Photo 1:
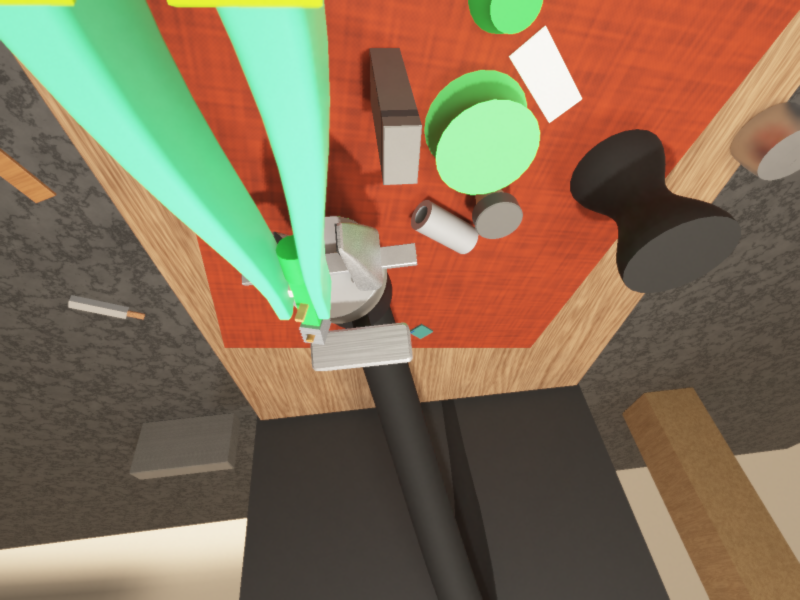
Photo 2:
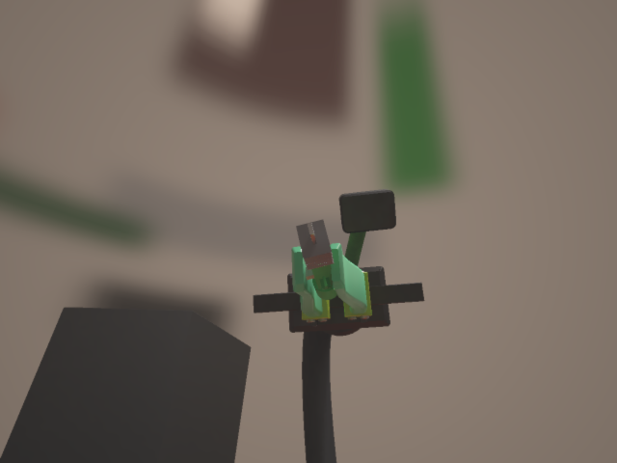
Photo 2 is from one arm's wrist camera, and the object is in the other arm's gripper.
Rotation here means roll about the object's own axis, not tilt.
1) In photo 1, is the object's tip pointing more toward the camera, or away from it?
away
